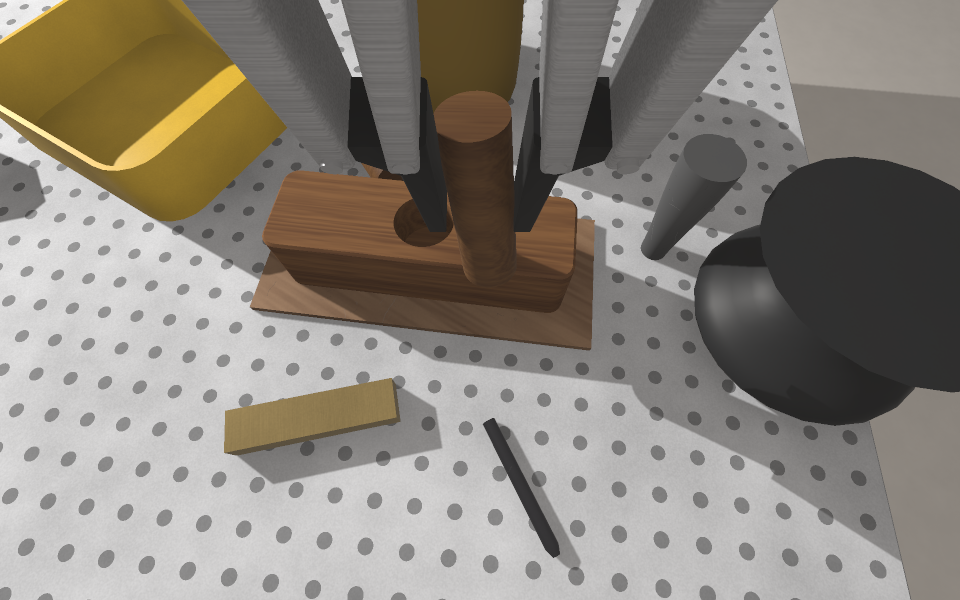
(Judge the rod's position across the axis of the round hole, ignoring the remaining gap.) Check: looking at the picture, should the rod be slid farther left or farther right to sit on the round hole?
Farther left
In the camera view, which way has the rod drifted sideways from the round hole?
To the right
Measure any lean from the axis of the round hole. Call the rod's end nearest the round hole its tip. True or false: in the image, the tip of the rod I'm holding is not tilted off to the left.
True
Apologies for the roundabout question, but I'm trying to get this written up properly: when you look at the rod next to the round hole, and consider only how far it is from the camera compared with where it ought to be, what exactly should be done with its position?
Move it farther from the camera
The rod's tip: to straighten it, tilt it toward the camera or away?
Away, by 7°.
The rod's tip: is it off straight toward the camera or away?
Toward, by 7°.
